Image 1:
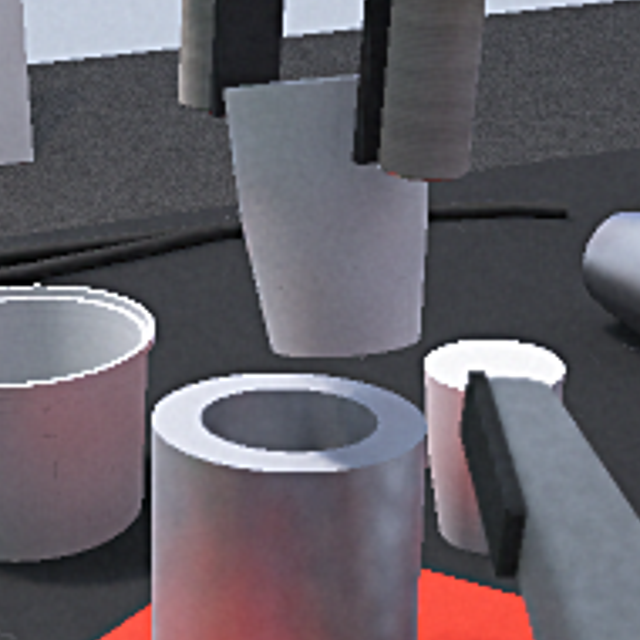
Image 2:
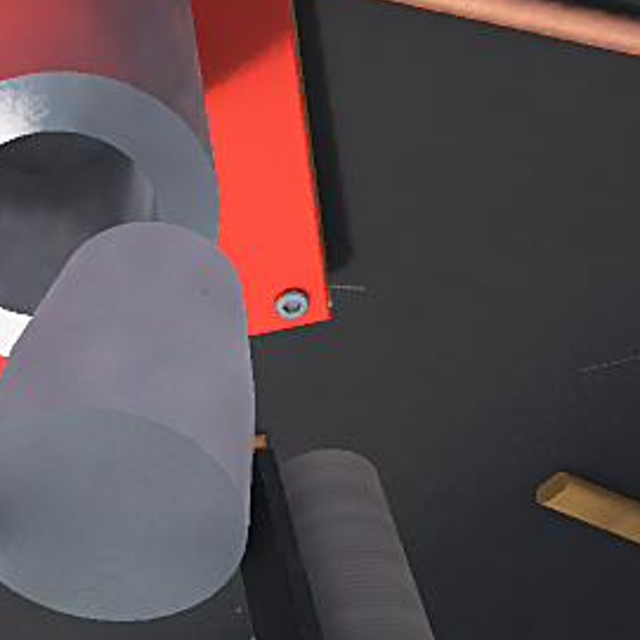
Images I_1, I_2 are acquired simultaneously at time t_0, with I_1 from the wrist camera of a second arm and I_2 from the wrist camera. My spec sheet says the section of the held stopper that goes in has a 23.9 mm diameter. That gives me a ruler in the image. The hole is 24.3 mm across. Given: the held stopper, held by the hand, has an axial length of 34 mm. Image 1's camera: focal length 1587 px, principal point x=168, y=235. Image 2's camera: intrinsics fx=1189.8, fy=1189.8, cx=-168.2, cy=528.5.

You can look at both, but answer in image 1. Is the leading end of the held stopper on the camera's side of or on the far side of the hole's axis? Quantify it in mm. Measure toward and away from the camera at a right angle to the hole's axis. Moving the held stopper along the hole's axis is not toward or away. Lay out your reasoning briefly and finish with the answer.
Image 1: leading end at x=345, y=342, hole at x=288, y=418
Image 2: leading end at x=148, y=302, hole at x=49, y=230
Let g be the gap along the axis, d the offset away from image 1's camera, and s the offset to the right in image 1
s ≈ 7.2 mm
In image 1 it looks 10.0 mm out along the axis: 0.93 g + 0.36 d - 0.01 s = 10.0
In image 2 it looks 7.5 mm out along the axis: 0.52 g - 0.61 d - 0.6 s = 7.5
Solving: g = 13.8 mm, d = -7.6 mm
Answer: Camera's side, 7.6 mm

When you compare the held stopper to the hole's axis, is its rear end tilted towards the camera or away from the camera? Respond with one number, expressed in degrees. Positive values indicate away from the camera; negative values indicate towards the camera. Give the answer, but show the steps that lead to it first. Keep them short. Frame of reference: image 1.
If it were straight, the held stopper would be seen about 72° from end-on
It's seen about 79° from end-on
Its rear end leans 79 - 72 = 7° away from the camera, so its leading end points towards the camera
Answer: 7

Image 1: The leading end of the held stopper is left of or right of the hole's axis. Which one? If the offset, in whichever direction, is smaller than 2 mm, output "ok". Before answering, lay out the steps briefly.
Leading end at x=345, y=342, hole at x=288, y=418
Gap along the axis ≈ 13.7 mm
Pushed straight in, it lands at x=342, y=441
Its miss has a component of 54.3 px right
Scale that way ≈ 7.52 px/mm
Offset = 54.3 / 7.52 = 7.2 mm
Answer: Right

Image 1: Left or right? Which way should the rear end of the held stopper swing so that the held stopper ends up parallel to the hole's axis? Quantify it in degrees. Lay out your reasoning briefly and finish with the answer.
Leading end at x=345, y=342
30 mm back along its center line: x=325, y=110
If it were straight, that would be at x=352, y=112
The difference has a component of 27.1 px left
At about 8.01 px/mm, that's 27.1 / 8.01 = 3.4 mm
Its rear end leans asin(3.4 / 30) = 7° that way, so its leading end points right
Answer: Right, 7 degrees
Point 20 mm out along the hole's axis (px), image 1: x=291, y=277
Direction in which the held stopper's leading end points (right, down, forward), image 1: [0.10, 0.99, 0.11]
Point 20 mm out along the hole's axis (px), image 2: x=45, y=334
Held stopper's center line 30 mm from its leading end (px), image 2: x=101, y=491
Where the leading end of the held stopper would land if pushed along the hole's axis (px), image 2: x=143, y=232

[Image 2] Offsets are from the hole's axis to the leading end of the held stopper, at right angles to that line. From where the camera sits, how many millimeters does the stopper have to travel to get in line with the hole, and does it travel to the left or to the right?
10.5 mm, to the left

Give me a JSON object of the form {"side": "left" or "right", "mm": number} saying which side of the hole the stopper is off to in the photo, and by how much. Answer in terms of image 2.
{"side": "right", "mm": 10.5}
